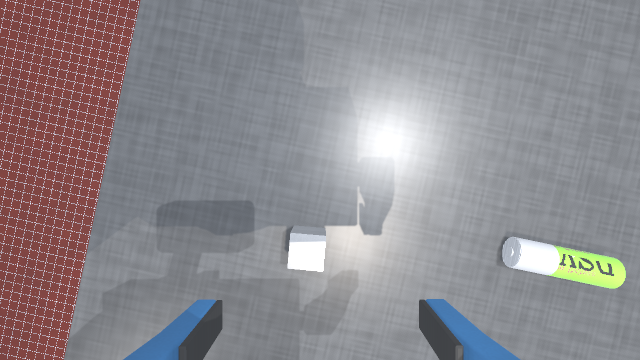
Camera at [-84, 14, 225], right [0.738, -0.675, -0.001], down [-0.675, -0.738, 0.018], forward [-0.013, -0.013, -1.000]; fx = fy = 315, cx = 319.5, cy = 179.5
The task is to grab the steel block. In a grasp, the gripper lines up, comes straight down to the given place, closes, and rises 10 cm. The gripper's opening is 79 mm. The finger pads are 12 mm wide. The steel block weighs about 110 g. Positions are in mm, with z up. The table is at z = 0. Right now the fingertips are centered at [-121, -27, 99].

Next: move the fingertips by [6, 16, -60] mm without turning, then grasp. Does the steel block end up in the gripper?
No

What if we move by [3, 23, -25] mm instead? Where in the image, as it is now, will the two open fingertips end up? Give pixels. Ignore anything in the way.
[211, 252] and [375, 251]

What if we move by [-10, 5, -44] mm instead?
[228, 284] and [373, 284]
